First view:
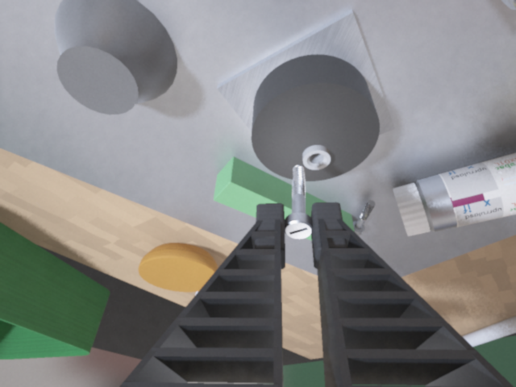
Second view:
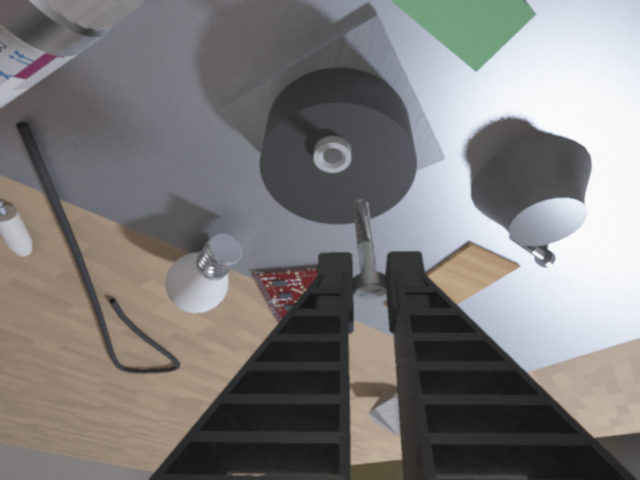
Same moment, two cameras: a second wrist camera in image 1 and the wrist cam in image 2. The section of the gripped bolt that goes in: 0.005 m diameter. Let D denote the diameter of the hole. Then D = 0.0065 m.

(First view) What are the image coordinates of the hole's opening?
(316, 160)
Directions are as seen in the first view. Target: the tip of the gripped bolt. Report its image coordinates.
(298, 169)
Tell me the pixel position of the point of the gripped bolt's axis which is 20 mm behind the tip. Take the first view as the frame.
(298, 206)
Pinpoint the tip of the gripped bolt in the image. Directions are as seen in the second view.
(360, 204)
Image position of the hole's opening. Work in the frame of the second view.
(332, 158)
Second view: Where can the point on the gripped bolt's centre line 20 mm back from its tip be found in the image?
(366, 258)
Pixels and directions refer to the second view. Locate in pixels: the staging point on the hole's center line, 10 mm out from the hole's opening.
(332, 179)
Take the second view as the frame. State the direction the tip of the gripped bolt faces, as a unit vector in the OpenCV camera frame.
[-0.04, -0.82, 0.57]
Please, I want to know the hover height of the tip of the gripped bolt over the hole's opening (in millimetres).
13
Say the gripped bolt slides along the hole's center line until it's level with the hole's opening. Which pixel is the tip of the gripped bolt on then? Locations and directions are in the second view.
(359, 176)
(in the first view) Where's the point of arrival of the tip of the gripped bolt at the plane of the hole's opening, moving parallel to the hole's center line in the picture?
(297, 147)
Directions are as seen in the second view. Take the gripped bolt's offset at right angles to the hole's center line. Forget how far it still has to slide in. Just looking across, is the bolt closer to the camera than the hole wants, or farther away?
farther away
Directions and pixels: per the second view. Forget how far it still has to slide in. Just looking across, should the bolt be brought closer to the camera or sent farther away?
closer
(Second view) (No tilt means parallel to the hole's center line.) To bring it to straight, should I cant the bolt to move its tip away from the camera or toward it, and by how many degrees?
Tip away from the camera, 6°
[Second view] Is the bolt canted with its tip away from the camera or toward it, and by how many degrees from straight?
Tip toward the camera, 6°
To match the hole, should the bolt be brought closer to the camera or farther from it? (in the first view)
Farther
